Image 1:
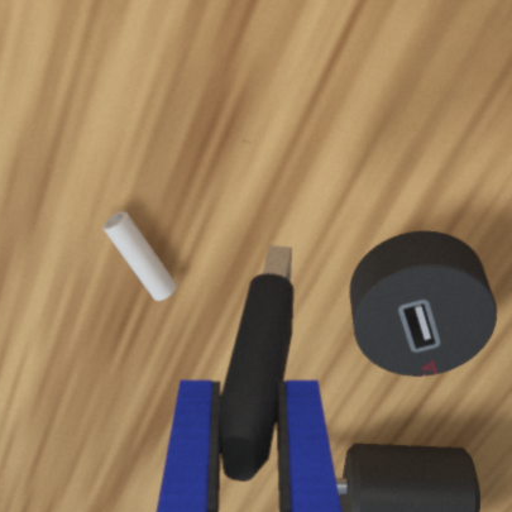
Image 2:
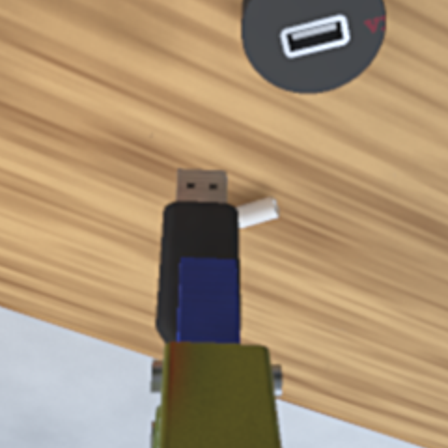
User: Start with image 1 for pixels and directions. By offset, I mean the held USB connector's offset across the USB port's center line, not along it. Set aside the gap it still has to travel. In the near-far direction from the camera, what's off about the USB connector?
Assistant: It's too near the camera.
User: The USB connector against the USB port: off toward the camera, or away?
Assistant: toward the camera
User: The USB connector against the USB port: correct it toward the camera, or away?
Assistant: away
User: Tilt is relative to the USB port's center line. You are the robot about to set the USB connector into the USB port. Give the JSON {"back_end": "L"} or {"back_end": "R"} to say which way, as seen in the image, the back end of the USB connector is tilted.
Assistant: {"back_end": "L"}
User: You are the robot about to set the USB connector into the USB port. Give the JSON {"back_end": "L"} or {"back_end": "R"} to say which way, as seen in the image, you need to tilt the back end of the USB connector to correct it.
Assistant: {"back_end": "R"}
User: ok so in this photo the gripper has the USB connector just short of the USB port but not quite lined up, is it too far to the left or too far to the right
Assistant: too far to the left
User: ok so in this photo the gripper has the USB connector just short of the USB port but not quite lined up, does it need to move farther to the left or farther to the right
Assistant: farther to the right
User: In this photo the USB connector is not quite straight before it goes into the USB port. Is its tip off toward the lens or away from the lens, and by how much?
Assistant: Toward the lens, 2°
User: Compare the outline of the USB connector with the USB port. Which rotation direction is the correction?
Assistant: Counterclockwise
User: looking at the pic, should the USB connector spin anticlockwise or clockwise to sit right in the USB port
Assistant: anticlockwise
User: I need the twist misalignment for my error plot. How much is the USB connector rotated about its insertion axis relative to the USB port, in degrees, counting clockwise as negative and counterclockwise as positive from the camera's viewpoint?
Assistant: -20°
